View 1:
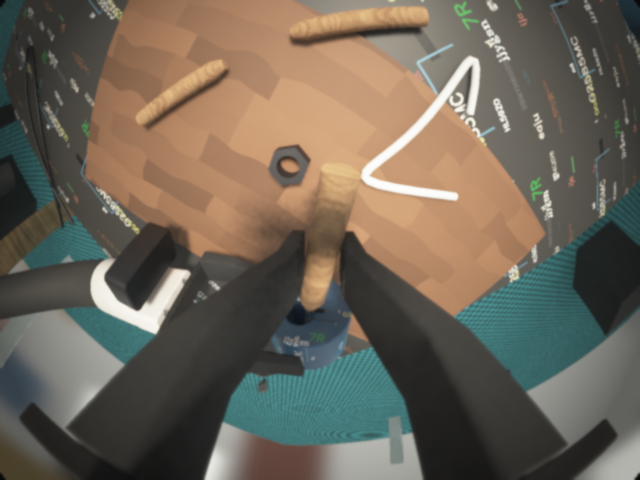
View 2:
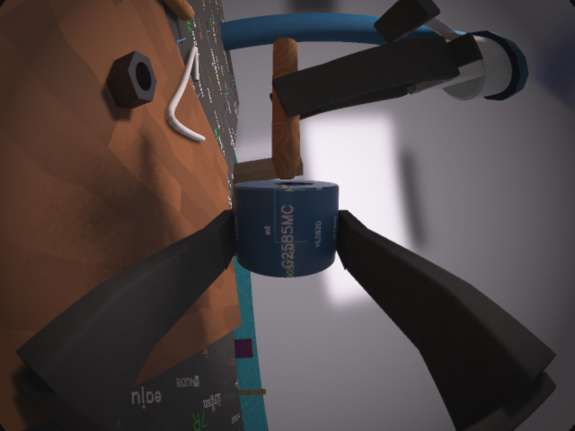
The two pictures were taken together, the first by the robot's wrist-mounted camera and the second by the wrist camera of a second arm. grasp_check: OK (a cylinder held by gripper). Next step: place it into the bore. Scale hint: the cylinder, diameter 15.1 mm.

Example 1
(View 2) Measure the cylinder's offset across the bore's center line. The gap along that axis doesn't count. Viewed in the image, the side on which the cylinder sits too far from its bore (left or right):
Left
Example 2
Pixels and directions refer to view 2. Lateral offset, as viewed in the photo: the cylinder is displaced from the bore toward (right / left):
Left
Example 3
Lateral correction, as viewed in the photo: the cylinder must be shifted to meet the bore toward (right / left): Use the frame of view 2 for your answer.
Right
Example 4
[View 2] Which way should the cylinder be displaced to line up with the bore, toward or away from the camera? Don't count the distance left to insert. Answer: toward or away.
toward
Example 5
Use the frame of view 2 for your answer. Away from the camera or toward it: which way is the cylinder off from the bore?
away
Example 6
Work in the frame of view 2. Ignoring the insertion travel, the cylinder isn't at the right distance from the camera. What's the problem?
It's too far from the camera.
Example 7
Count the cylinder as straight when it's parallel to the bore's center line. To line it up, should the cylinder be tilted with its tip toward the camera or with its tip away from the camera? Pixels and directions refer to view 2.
Tilt it 9° with its tip away from the camera.
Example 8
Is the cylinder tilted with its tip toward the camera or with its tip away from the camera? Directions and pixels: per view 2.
It's tilted 9° with its tip toward the camera.
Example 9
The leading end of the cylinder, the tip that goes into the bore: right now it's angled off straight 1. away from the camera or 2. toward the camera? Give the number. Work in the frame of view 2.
2
